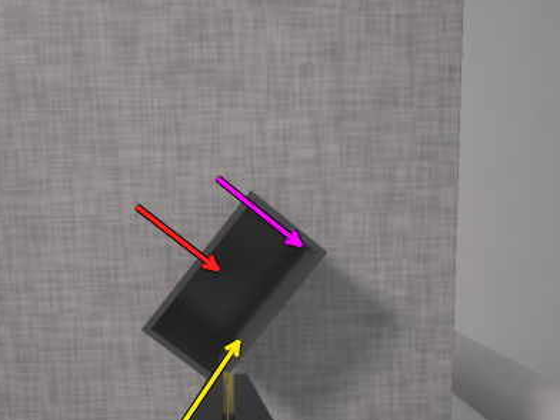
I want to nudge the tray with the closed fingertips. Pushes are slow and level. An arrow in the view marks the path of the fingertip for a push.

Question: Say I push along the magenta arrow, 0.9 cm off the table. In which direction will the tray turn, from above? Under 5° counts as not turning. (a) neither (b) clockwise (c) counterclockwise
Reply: b
